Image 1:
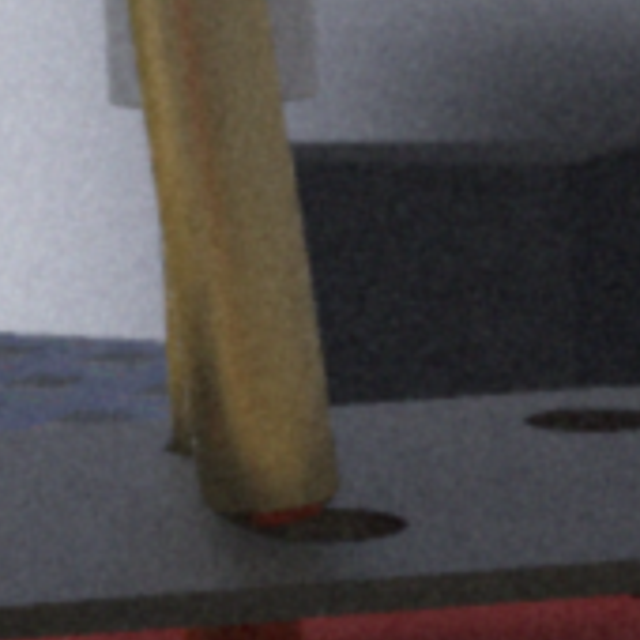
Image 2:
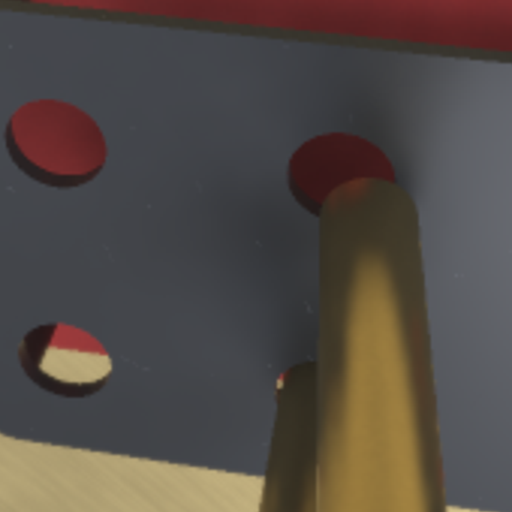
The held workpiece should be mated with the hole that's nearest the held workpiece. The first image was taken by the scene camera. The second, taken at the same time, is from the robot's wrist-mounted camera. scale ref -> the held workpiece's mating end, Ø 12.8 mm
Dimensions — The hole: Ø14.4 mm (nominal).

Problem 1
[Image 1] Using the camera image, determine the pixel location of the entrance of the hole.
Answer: (328, 525)
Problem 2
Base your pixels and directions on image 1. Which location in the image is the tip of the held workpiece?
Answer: (273, 512)
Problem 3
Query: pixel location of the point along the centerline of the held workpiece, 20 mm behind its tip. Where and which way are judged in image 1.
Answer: (241, 300)
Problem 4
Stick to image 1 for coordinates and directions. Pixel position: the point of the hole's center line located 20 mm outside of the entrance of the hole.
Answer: (317, 307)
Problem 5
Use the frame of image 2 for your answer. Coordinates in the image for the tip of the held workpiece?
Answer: (368, 210)
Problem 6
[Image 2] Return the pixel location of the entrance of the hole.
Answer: (340, 178)
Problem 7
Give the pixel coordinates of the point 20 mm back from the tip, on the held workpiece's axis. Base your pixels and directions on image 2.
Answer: (373, 313)
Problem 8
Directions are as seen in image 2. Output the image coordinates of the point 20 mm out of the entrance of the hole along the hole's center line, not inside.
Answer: (325, 276)
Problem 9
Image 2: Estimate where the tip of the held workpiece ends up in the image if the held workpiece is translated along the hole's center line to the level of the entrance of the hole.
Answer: (368, 207)
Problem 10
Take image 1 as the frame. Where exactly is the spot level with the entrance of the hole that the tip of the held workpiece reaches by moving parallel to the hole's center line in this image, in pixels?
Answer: (274, 518)
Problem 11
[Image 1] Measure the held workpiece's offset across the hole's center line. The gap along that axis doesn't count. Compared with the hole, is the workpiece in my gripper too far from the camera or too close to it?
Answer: It's too far from the camera.
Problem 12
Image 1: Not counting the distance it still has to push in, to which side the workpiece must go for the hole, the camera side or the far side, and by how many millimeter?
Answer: To the camera side, 3.0 mm.
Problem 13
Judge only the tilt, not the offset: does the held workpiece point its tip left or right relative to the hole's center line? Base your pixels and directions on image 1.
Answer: Right
